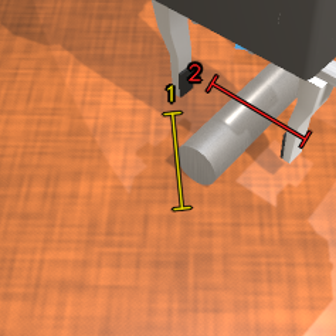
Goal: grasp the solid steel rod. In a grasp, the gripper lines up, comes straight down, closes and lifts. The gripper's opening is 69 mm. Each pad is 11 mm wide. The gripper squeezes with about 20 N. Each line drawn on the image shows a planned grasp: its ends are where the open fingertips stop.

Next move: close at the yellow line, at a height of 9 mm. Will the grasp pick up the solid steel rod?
No
